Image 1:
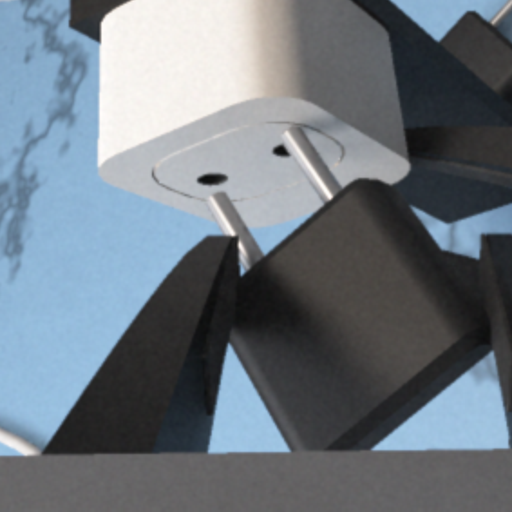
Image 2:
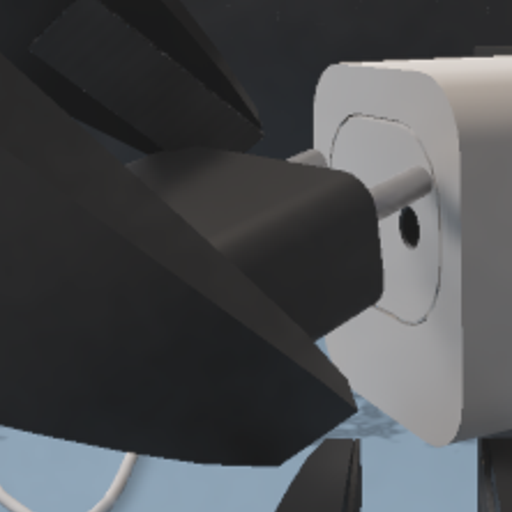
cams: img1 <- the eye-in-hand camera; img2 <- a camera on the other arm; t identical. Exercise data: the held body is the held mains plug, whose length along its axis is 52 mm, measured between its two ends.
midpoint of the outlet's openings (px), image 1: (249, 165)
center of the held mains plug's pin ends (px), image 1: (251, 164)
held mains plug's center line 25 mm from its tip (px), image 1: (321, 272)
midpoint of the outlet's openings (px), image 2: (379, 216)
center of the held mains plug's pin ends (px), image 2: (368, 170)
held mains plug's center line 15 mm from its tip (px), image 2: (295, 206)
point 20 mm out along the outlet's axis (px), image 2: (253, 232)
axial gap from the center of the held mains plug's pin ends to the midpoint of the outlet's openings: 4.8 mm
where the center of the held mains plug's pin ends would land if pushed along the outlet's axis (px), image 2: (398, 167)
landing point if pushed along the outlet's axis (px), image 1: (250, 141)

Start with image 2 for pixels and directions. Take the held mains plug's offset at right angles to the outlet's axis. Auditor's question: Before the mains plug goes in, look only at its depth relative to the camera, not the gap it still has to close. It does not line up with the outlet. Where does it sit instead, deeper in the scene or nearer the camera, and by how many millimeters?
Nearer the camera, 8.1 mm

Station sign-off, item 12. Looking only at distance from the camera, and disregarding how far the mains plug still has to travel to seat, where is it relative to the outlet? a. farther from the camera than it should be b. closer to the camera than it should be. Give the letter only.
b

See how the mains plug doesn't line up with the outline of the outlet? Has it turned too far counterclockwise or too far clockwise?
clockwise

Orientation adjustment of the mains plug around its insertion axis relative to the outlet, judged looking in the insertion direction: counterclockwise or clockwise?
counterclockwise

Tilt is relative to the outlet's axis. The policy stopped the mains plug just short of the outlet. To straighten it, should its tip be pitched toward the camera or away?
Its tip should be pitched toward the camera.

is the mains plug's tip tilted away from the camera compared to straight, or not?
yes

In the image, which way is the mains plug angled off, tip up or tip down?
Tip up

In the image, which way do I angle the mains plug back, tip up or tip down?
Tip down

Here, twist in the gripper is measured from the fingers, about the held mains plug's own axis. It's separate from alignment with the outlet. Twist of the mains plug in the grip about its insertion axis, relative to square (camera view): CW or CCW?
CCW

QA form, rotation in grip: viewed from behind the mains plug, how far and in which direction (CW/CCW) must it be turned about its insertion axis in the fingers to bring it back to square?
27.3° CW
